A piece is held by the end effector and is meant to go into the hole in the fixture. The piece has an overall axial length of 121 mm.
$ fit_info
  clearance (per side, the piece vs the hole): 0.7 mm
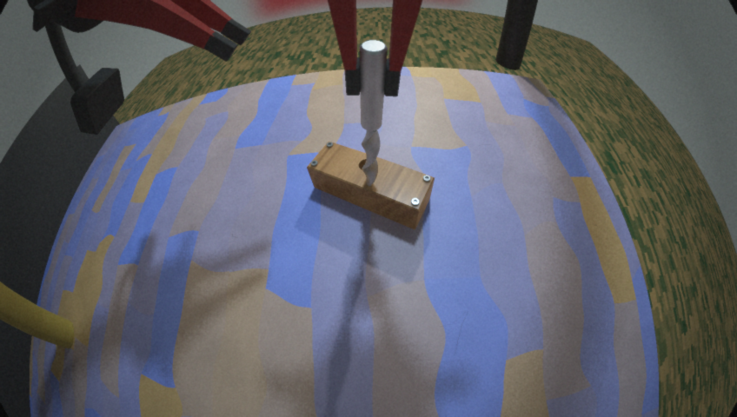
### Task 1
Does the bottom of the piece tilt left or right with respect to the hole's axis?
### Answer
left

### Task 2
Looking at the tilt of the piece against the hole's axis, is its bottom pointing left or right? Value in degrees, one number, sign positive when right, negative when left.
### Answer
-3

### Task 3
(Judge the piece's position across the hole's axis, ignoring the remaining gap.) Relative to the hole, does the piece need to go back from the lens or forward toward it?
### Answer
Back from the lens, 17.6 mm.

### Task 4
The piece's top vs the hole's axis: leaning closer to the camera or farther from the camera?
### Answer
closer

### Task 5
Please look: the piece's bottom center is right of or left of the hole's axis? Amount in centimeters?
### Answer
right, 0.14 cm

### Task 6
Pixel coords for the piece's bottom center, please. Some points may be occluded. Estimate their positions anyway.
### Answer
(369, 179)

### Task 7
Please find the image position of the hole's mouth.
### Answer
(366, 164)

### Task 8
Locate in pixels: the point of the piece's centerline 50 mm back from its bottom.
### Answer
(370, 141)

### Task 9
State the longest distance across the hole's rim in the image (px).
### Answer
16 px

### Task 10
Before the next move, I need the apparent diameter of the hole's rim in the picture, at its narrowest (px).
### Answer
12 px

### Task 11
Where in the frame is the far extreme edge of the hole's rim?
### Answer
(366, 159)

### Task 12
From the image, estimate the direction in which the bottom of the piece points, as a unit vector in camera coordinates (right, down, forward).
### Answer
[-0.01, 0.40, 0.92]

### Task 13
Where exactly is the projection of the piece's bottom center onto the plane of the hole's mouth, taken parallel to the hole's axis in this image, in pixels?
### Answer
(369, 180)

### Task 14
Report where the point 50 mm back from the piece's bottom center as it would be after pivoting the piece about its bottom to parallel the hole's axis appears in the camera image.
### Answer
(365, 133)

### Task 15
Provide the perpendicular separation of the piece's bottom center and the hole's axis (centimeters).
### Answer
1.76 cm
